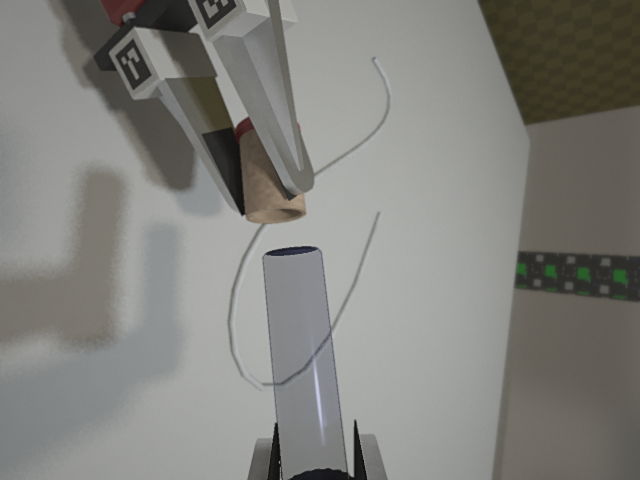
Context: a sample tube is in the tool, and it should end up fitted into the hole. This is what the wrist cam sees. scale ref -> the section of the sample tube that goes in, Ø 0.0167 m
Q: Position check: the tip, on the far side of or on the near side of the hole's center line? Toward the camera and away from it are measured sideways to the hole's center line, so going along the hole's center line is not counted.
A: near side
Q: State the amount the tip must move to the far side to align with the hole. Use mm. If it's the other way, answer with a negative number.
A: 34.9
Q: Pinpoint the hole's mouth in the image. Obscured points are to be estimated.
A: (276, 216)
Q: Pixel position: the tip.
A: (291, 251)
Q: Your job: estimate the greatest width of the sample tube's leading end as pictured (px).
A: 54
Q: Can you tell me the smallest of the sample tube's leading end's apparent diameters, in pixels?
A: 8
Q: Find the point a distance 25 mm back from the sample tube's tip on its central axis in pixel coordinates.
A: (301, 343)
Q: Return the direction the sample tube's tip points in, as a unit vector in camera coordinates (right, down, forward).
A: [-0.12, -0.98, 0.17]
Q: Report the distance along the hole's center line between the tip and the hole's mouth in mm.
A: 19.6 mm
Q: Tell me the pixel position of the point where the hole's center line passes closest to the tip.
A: (281, 266)
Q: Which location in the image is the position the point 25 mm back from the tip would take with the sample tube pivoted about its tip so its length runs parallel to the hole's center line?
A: (301, 343)
